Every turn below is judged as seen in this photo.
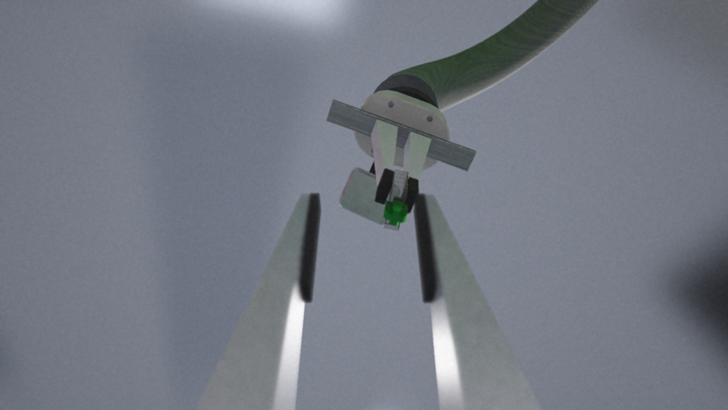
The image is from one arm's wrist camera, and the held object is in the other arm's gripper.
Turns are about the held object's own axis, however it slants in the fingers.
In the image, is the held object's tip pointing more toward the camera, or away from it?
toward

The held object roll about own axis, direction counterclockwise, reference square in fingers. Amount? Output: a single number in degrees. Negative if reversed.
9
